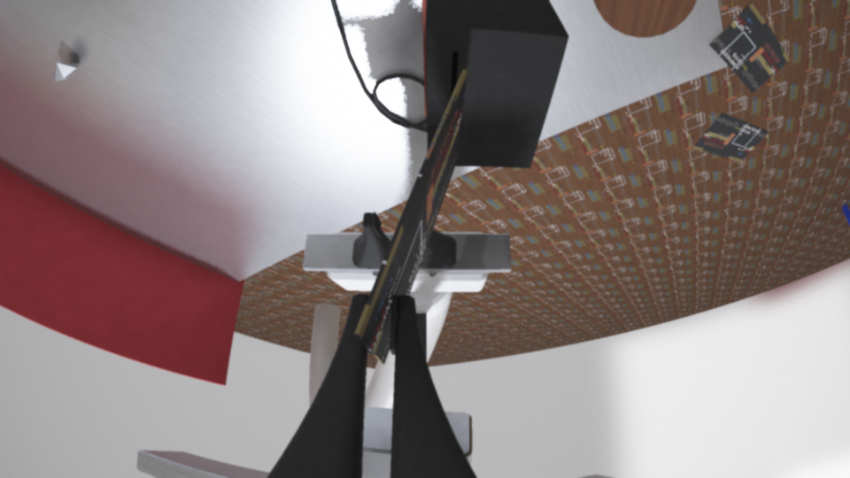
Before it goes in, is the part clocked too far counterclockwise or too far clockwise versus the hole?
clockwise
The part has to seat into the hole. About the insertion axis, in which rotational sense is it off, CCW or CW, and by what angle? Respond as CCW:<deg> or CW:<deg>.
CW:2
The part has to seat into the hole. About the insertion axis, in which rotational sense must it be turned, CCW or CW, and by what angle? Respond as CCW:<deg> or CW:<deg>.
CCW:2
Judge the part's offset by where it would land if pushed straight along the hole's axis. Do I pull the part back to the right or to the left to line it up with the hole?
left
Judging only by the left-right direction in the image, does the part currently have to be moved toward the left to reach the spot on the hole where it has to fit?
Yes
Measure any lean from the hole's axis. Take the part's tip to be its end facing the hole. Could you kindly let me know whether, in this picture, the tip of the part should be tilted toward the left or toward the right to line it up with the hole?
The tip should be tilted toward the left.
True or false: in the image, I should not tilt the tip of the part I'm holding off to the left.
False
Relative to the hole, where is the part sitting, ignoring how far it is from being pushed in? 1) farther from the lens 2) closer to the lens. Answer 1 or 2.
2
